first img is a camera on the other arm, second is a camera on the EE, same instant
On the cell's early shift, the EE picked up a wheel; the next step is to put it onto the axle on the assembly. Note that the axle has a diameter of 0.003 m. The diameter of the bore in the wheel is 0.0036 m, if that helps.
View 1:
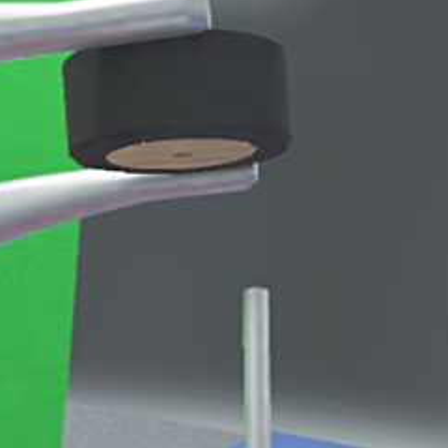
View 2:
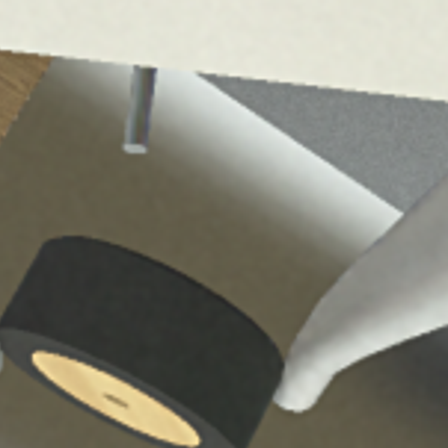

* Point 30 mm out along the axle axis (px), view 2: (105, 373)
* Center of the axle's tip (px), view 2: (134, 148)

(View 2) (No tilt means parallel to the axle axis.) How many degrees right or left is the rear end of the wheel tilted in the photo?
20° left.
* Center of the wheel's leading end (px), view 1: (181, 155)
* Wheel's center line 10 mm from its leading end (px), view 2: (125, 382)
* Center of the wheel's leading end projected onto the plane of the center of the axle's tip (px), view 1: (179, 316)
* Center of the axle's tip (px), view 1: (255, 292)

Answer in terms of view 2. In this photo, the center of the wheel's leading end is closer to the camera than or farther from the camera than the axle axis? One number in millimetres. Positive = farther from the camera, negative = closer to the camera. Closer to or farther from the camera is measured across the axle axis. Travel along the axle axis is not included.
-11

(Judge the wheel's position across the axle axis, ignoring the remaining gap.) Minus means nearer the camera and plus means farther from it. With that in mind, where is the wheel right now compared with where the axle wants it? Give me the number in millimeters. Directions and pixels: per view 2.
-11 mm
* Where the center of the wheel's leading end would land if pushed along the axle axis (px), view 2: (187, 117)
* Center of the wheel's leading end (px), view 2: (165, 308)
